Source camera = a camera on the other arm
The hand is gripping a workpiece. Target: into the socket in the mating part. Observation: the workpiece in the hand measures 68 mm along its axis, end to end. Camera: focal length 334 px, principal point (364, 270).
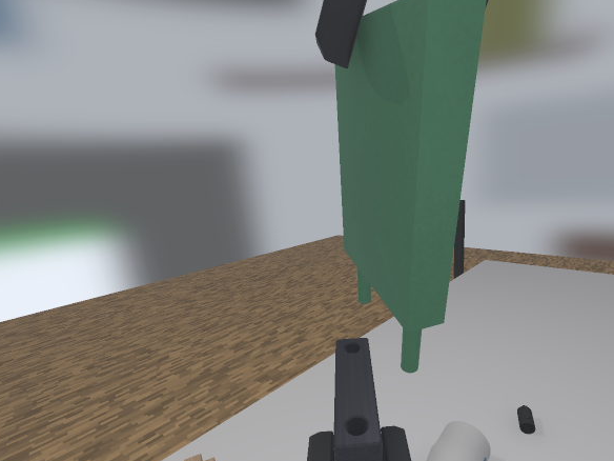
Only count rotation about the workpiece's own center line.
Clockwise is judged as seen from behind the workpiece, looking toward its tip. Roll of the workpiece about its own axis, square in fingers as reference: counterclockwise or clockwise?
Counterclockwise
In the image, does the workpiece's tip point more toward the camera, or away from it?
Away
